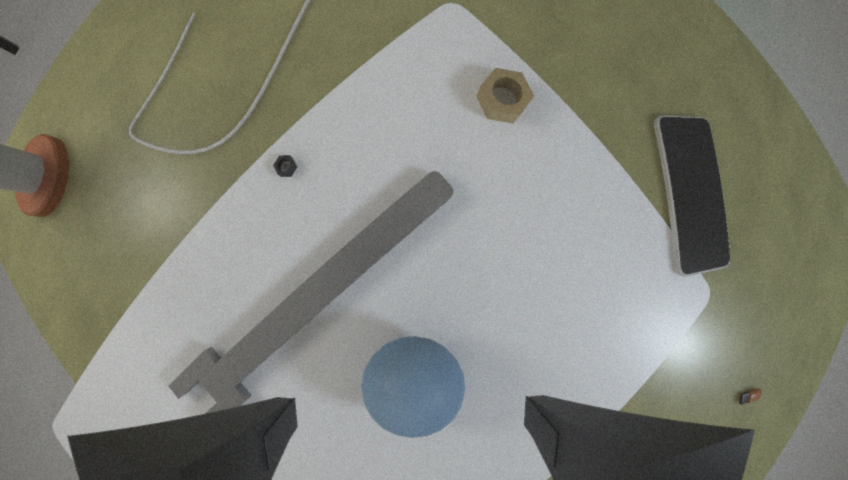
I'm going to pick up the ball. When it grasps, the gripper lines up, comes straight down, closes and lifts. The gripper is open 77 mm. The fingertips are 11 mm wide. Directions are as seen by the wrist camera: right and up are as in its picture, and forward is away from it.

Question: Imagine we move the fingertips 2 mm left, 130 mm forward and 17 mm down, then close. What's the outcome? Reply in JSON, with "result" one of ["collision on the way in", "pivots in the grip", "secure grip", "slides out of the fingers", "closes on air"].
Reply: {"result": "slides out of the fingers"}

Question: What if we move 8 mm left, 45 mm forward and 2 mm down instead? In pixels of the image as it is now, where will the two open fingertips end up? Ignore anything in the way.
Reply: (309, 374) and (481, 374)

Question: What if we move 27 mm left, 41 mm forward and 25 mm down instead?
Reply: (272, 420) and (439, 425)
